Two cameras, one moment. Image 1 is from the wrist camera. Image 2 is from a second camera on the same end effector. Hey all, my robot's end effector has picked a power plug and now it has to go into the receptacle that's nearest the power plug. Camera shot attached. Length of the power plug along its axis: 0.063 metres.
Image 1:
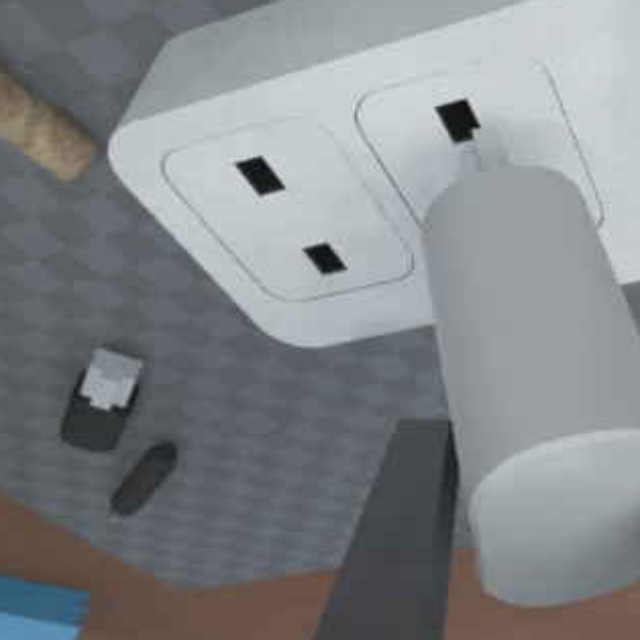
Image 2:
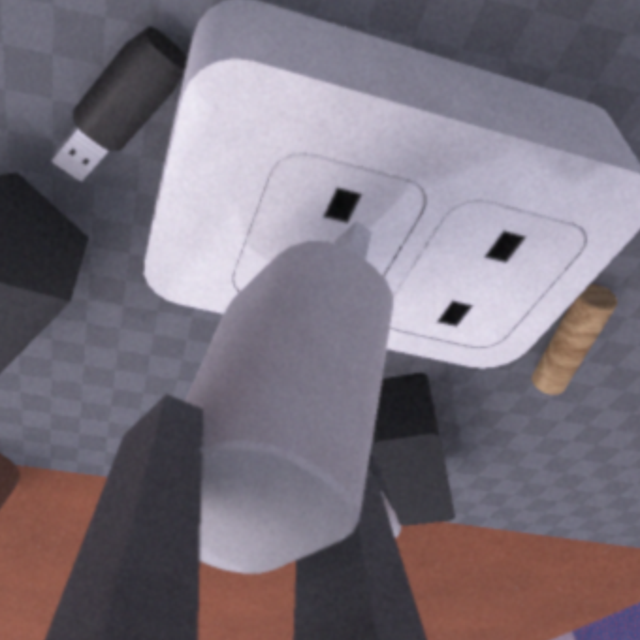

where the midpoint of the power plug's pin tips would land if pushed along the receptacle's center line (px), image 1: [492, 169]
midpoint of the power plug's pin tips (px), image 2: [319, 265]
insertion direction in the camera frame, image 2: [0.03, -0.75, 0.67]
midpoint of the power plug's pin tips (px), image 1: [489, 198]
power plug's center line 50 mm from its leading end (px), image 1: [556, 441]
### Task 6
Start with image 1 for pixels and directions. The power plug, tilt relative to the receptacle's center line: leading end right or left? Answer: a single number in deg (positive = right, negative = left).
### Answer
-13
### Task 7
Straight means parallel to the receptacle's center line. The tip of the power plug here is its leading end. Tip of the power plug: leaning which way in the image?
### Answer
Left
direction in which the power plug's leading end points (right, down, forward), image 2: [0.26, -0.66, 0.70]
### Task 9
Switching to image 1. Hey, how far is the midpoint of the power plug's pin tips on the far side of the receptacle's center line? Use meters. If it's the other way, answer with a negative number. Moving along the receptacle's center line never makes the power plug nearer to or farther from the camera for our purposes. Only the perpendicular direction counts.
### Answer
-0.001
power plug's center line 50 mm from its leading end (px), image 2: [263, 449]
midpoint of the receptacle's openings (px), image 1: [485, 171]
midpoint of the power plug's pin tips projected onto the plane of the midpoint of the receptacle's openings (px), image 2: [318, 243]
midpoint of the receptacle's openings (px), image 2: [323, 244]
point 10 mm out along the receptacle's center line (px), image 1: [481, 211]
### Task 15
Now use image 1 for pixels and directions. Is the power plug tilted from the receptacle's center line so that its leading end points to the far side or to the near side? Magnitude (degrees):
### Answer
far side, 6 deg
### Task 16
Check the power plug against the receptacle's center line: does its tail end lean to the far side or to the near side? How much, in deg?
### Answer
near side, 6 deg
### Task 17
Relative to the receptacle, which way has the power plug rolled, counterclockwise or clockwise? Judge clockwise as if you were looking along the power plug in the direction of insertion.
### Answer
clockwise
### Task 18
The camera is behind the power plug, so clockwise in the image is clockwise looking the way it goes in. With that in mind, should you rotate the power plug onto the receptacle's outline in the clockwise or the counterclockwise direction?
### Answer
Rotate it in the counterclockwise direction.
